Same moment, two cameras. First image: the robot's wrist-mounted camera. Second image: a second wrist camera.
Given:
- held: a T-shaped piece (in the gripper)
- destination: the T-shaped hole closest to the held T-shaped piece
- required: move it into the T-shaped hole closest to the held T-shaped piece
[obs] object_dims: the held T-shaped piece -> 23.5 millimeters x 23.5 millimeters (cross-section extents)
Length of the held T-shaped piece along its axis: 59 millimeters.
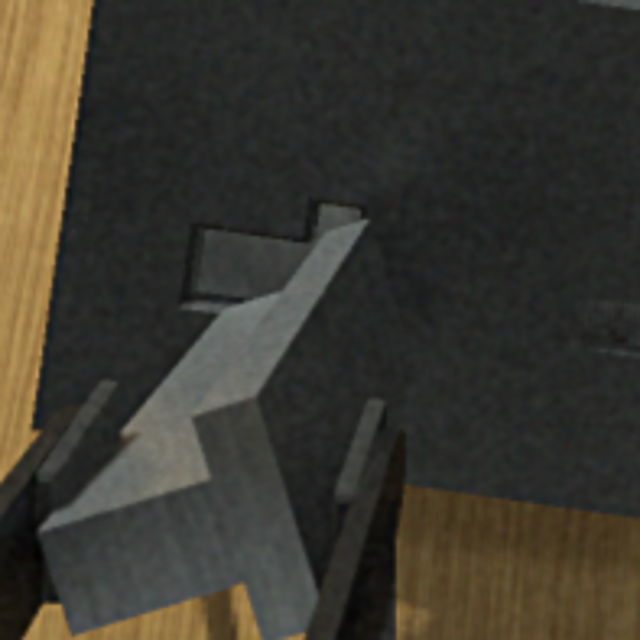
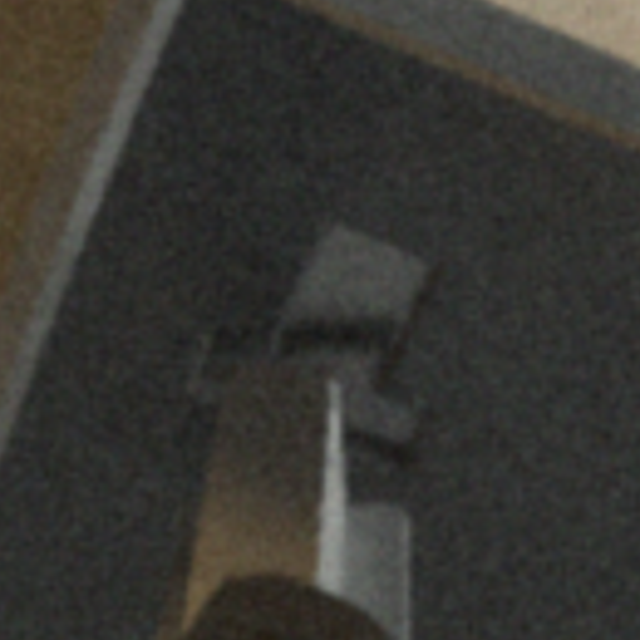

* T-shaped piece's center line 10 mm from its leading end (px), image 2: [283, 521]
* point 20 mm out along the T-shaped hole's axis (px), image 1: [226, 326]
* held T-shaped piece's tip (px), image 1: [314, 319]
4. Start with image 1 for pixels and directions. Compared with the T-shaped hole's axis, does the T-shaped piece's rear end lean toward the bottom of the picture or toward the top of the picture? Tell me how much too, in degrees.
0°
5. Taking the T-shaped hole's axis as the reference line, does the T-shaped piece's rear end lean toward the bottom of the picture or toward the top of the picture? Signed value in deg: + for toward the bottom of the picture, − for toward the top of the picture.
0
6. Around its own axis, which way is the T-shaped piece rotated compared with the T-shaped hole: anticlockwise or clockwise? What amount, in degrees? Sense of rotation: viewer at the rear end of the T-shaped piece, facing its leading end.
25° anticlockwise
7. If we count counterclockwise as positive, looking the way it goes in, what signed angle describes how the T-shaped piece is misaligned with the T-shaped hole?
25°
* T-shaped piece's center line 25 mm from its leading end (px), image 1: [268, 394]
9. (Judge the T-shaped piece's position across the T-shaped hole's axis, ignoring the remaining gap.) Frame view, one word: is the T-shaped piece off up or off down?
down
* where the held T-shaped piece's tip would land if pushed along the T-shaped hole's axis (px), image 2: [294, 408]
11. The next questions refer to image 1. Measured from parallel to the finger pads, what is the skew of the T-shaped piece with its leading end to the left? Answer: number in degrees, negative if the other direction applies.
+2
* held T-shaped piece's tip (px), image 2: [289, 462]
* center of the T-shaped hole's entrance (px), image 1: [269, 277]
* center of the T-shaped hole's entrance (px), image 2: [339, 341]
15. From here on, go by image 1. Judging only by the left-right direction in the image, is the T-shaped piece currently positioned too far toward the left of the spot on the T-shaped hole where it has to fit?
No
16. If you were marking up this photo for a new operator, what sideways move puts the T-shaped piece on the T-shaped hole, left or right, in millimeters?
Left, 9.4 mm
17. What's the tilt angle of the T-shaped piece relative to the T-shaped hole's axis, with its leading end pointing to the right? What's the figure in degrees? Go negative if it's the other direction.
-1
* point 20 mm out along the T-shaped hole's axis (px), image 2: [332, 446]
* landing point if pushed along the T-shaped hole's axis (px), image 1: [332, 294]
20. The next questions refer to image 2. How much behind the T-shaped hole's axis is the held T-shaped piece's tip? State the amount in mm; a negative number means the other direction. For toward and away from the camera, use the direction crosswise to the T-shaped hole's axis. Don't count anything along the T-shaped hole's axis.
+8.9
